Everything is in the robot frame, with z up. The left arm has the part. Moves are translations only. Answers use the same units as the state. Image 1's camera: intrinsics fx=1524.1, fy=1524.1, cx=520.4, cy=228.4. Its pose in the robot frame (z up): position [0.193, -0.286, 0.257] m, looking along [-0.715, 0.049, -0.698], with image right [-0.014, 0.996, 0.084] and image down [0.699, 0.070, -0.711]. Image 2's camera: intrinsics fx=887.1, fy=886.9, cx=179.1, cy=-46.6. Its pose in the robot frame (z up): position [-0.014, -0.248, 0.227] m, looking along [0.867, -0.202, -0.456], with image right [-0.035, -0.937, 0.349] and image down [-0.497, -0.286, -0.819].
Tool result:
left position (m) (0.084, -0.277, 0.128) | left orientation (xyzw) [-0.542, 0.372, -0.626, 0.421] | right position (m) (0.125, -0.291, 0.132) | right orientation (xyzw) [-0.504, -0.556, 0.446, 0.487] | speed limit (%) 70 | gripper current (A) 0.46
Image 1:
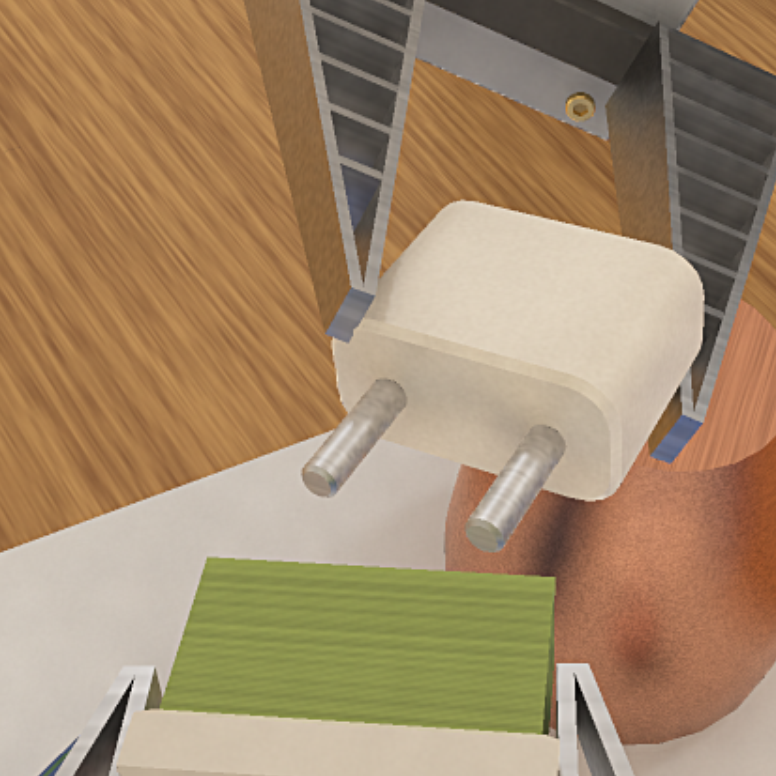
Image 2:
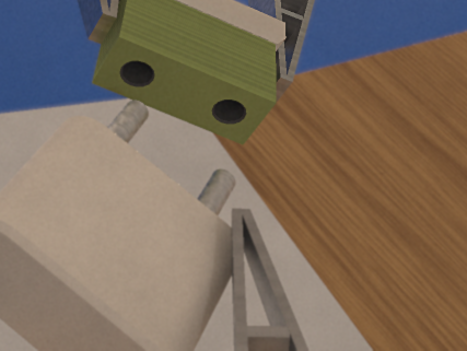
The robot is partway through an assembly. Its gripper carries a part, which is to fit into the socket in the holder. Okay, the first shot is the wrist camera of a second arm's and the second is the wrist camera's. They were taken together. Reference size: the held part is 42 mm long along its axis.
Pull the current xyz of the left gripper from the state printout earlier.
(0.084, -0.277, 0.128)

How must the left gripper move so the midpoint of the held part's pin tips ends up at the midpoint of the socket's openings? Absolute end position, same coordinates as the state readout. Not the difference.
(0.096, -0.277, 0.129)

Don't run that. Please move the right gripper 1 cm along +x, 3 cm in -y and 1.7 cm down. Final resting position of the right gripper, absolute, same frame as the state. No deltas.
(0.135, -0.321, 0.115)
